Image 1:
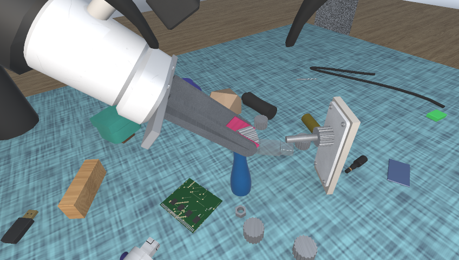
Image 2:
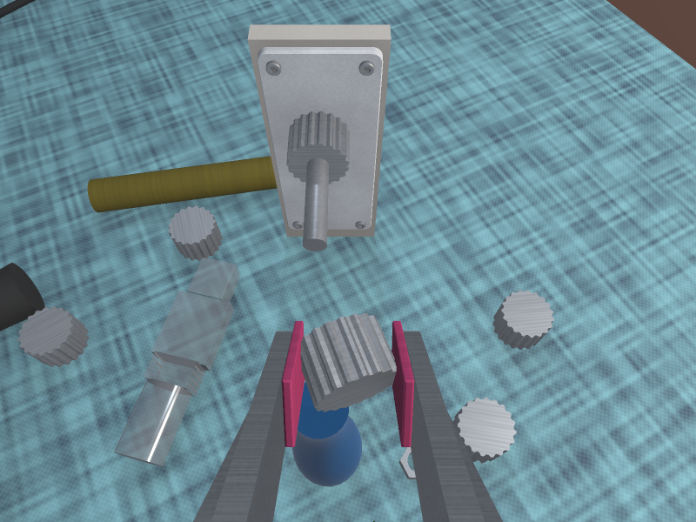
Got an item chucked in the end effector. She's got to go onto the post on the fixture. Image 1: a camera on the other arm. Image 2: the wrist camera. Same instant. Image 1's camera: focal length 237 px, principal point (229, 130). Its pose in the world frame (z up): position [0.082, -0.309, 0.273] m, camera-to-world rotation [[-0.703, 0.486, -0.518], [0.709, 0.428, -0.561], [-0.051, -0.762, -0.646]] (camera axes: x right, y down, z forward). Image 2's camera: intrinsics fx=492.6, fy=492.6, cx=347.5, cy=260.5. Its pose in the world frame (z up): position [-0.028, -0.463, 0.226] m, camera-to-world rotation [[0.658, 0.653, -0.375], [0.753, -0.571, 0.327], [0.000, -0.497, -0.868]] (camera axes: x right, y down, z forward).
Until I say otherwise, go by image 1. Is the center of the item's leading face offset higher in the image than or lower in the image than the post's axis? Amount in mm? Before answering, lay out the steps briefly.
Leading end at (253, 136), post at (286, 139)
Gap along the axis ≈ 40.2 mm
Pushed straight on, it lands at (289, 132)
Its miss has a component of 6.3 px toward the top of the picture
Scale that way ≈ 0.88 px/mm
Offset = 6.3 / 0.88 = 7.2 mm
So: 7.2 mm higher

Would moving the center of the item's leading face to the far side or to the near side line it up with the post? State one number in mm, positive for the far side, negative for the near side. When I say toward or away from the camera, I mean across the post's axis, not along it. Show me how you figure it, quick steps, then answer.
Image 1: leading end at (253, 136), post at (286, 139)
Image 2: leading end at (336, 336), post at (314, 245)
Let g be the gap along the axis, d the offset away from image 1's camera, and s the offset downward in image 1
s ≈ -7.2 mm
In image 1 it looks 34.3 mm out along the axis: 0.97 g + 0.25 d = 34.3
In image 2 it looks 7.0 mm across the axis (right is positive): -0.68 d + 0.74 s = 7.0
Solving: g = 40.0 mm, d = -18.1 mm
So: 18.1

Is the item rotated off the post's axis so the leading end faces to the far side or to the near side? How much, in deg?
16° to the far side
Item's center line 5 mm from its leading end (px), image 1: (249, 137)
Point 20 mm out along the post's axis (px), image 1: (269, 141)
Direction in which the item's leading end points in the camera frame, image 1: [0.91, -0.30, 0.30]
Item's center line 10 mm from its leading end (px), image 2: (349, 369)
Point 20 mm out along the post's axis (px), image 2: (312, 297)
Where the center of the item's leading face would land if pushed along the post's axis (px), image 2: (338, 215)

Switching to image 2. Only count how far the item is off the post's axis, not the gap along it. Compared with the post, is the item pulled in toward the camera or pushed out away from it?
Pulled in

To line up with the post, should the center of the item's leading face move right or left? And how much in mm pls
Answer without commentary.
7.4 mm left

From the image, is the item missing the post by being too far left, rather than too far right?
No
